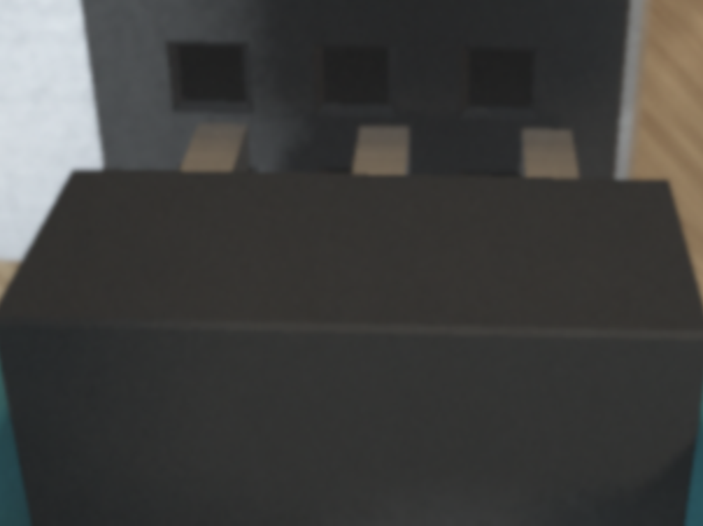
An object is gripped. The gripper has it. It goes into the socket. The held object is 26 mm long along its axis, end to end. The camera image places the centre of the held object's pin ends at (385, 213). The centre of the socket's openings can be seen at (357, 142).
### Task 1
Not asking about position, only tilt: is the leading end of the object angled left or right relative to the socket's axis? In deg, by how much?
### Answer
0°
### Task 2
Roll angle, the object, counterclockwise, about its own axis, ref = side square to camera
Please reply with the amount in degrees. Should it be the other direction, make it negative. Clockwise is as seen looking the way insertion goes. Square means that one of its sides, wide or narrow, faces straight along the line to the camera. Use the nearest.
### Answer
+6
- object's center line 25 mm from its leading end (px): (356, 482)
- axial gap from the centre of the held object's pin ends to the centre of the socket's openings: 0.009 m
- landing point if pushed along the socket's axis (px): (393, 145)
